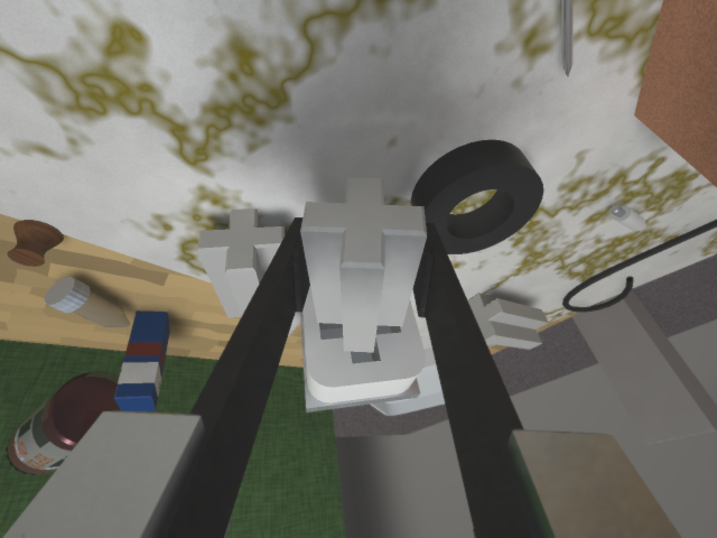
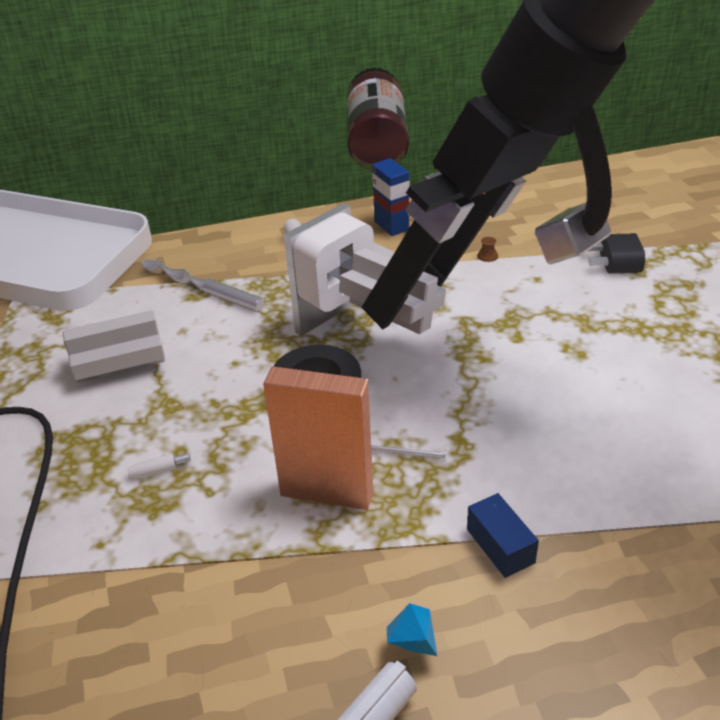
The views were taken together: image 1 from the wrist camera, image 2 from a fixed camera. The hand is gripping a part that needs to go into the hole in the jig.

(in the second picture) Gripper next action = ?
Tilt the part's rear end 4° down in the image and 4° towards the camera, pivoting on its tip. Twist it 11° counterclockwise, as seen from its rear end. Move the part 1 mm towards the camera. Then guide it straight in.

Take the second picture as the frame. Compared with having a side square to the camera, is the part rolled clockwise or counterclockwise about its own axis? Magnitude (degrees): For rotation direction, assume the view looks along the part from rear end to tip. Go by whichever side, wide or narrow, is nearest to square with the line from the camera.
counterclockwise, 31°
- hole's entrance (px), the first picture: (359, 323)
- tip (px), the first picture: (360, 313)
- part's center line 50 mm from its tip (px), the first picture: (363, 249)
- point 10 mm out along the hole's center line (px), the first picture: (362, 313)
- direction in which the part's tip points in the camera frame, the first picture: [-0.02, 0.58, 0.81]
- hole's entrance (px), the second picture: (347, 269)
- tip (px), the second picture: (356, 274)
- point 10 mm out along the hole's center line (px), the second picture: (356, 274)
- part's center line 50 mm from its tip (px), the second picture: (409, 298)
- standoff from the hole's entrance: 8 mm
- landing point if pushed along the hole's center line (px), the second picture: (348, 270)
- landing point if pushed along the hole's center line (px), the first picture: (358, 321)
